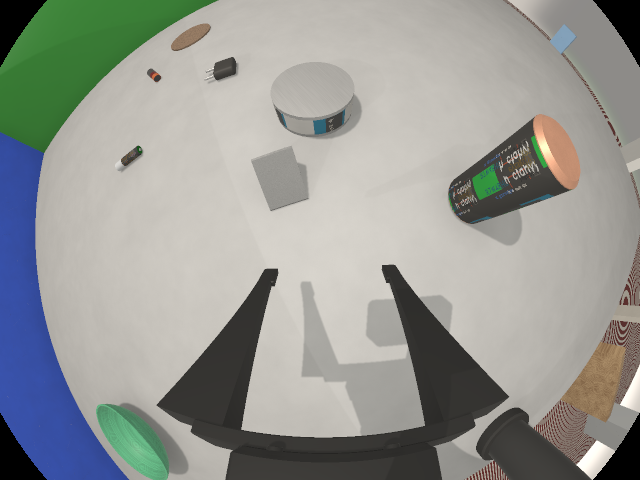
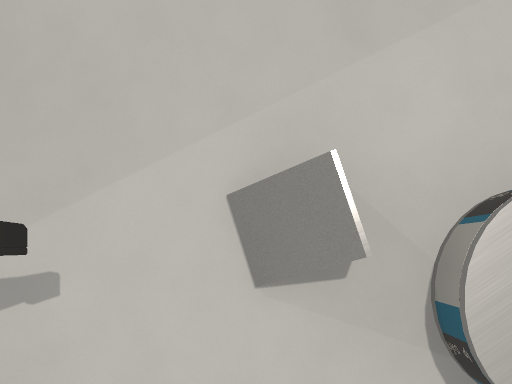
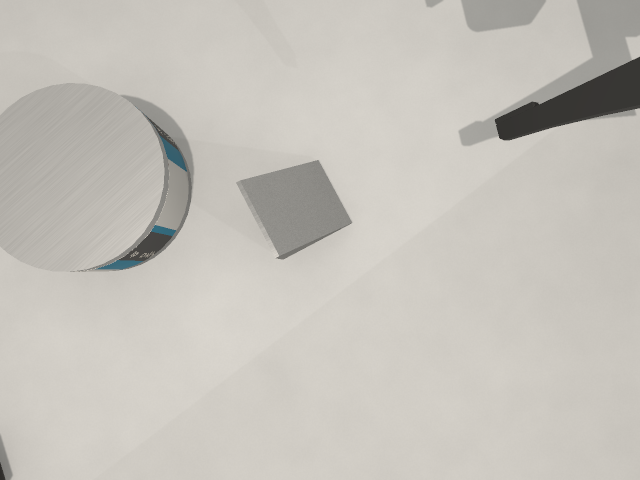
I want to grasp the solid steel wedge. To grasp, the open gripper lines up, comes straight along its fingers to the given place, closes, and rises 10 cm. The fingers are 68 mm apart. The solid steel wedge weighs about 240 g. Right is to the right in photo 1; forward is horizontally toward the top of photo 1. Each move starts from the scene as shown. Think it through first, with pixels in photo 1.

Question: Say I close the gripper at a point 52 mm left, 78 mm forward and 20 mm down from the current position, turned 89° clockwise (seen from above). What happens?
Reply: Open fingertips: (267, 137) and (265, 211)
Their height above the table: 40 mm
Way in: clear.
Between the pads: nothing. They close 6 mm short of it.
Answer: The fingers miss it, and close on air.

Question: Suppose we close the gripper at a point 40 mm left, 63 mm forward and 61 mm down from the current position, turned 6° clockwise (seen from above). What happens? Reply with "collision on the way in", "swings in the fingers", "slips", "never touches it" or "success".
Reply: Open fingertips: (254, 201) and (322, 204)
Their height above the table: -1 mm
Way in: a finger hits the table at (324, 206).
Answer: collision on the way in

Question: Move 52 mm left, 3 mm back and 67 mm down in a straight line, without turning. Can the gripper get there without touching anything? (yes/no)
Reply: Path of the gripper's tip: (330, 269) to (276, 271)
Height above the table: 60 mm to -7 mm
After 74 mm, a finger hits the table at (319, 271).
Answer: no
